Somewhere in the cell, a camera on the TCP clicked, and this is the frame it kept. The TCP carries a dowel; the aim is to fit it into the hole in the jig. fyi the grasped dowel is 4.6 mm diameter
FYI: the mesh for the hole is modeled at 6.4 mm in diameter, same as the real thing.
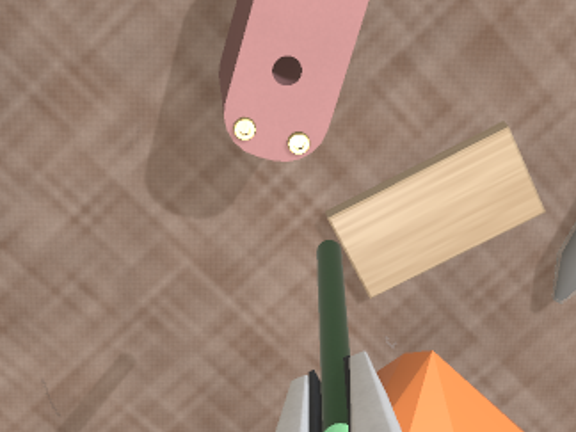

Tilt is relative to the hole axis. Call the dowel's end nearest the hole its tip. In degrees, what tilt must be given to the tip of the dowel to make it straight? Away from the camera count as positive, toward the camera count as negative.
-2°
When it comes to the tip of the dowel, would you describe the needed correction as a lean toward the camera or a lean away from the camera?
Toward
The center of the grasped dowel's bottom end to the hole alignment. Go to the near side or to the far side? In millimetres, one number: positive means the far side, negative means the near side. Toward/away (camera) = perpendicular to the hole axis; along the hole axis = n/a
-22.8
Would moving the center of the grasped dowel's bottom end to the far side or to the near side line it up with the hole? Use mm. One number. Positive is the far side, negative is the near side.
-22.8
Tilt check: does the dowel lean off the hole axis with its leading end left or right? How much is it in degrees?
Right, 5°
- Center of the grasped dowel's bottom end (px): (329, 251)
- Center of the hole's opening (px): (287, 70)
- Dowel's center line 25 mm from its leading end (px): (332, 306)
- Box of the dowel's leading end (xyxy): [316, 239, 341, 262]
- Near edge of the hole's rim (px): (282, 56)
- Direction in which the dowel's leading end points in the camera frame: [0.00, -0.43, 0.90]
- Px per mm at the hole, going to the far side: 4.6
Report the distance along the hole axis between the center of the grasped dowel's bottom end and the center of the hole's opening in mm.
Can't tell exactly from nearly end-on: probably 26 to 52 mm. A side view would help.
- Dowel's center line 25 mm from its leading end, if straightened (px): (346, 307)
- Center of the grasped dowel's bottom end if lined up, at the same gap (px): (309, 134)
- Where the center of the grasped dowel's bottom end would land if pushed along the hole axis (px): (304, 171)
